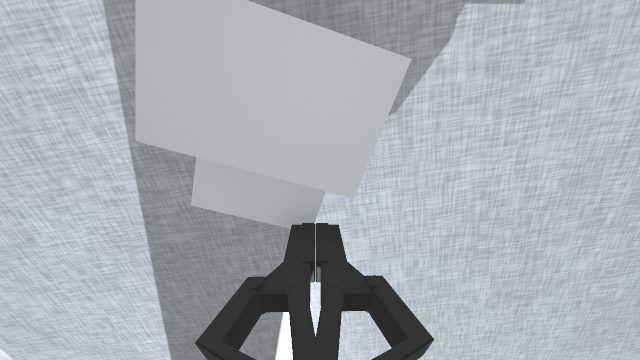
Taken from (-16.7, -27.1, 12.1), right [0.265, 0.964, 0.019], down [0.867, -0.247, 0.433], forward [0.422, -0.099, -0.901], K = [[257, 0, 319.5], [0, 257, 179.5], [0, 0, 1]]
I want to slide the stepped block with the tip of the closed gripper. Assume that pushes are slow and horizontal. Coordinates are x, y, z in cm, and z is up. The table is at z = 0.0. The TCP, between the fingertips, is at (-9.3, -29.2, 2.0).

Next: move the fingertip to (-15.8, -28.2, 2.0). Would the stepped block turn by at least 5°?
Yes.
